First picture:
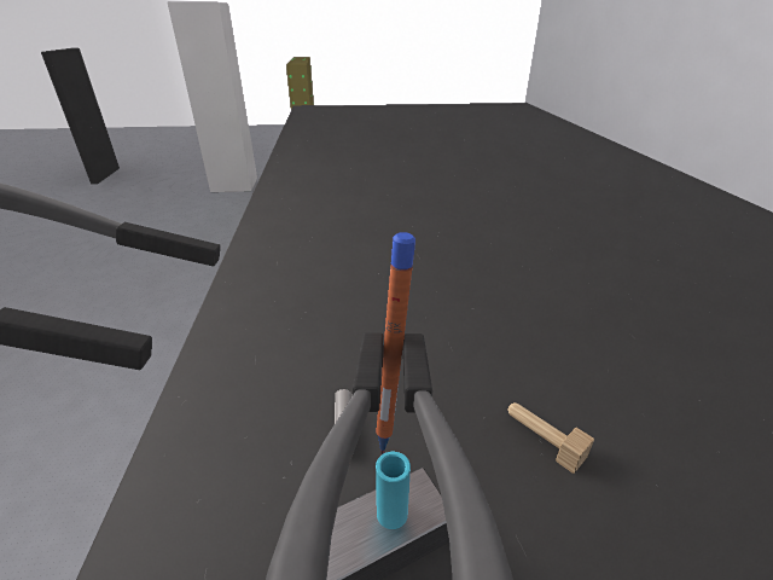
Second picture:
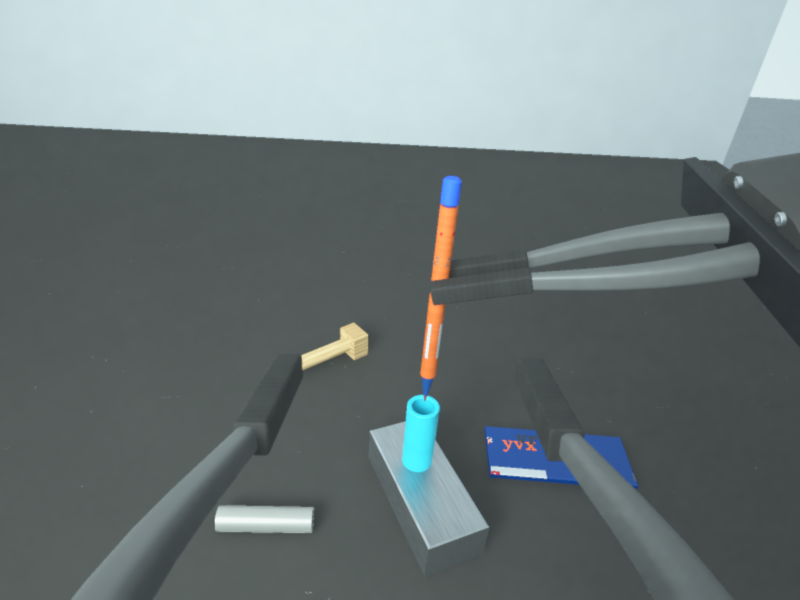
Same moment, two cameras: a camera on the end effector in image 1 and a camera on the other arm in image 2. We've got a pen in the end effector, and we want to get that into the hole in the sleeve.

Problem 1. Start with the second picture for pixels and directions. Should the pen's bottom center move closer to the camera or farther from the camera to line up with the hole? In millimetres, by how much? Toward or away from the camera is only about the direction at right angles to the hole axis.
farther, 5.1 mm

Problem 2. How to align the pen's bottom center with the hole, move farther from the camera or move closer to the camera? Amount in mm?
farther, 5.1 mm

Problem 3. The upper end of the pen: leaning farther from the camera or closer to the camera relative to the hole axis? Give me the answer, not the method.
farther
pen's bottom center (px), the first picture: [382, 454]
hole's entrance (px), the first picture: [393, 465]
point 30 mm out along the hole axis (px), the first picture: [394, 422]
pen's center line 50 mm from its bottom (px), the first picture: [390, 374]
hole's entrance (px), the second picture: [423, 405]
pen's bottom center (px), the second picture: [424, 400]
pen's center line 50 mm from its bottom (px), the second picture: [435, 311]
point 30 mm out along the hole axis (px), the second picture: [429, 359]
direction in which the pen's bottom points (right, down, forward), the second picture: [-0.08, 0.87, 0.49]
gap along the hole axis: 8.3 mm
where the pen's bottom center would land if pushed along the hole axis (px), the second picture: [423, 413]
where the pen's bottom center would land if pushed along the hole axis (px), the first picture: [382, 465]
